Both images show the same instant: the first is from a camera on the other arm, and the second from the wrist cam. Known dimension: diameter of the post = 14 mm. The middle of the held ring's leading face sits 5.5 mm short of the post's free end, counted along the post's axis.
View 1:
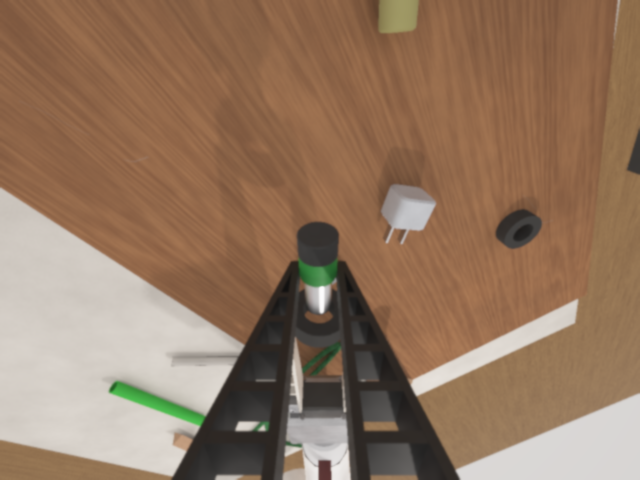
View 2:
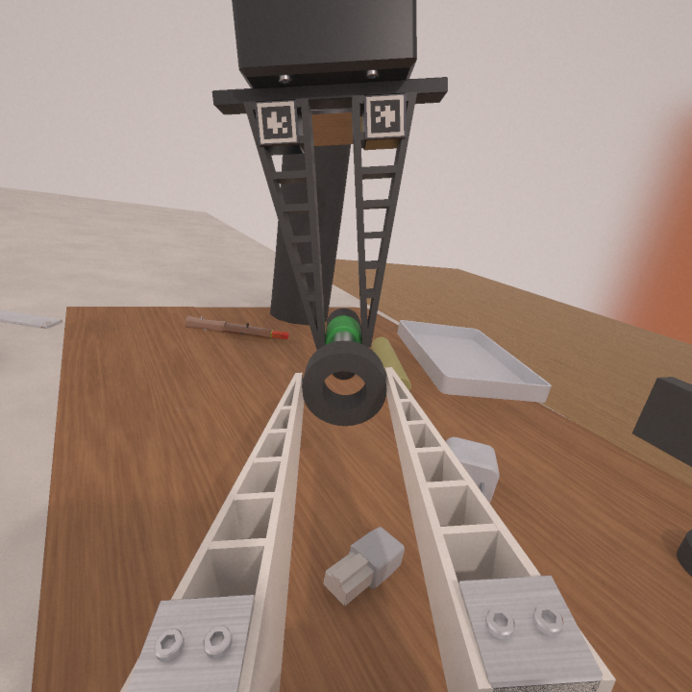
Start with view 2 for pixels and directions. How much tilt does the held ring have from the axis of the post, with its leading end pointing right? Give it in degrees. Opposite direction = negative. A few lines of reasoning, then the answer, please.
Leading end at [345, 376]
10 mm back along its center line: [344, 388]
If it were straight, that would be at [345, 388]
The difference has a component of 1.0 px left
At about 2.47 px/mm, that's 1.0 / 2.47 = 0.4 mm
Its tail end leans asin(0.4 / 10) = 2° that way, so its leading end points right
Answer: +2
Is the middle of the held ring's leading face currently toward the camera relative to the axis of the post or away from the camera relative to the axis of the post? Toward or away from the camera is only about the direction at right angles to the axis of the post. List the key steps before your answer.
View 2: leading end at [345, 376], post at [343, 367]
View 1: leading end at [319, 308], post at [318, 305]
Let g be the gap along the axis, d the offset away from view 2's camera, and s the offset to the right in view 2
s ≈ 0.5 mm
In view 2 it looks 3.8 mm out along the axis: 0.47 g + 0.88 d = 3.8
In view 1 it looks 2.1 mm out along the axis: 0.59 g - 0.81 d - 0.03 s = 2.1
Solving: g = 5.5 mm, d = 1.4 mm
Answer: away
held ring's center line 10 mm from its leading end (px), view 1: [318, 318]
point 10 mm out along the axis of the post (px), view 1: [318, 315]
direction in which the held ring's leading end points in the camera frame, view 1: [0.04, -0.75, -0.66]
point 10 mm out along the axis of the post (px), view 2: [343, 379]
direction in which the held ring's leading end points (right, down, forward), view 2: [0.03, -0.43, 0.90]
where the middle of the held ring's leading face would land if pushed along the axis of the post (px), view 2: [345, 370]
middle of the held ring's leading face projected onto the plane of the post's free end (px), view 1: [319, 302]
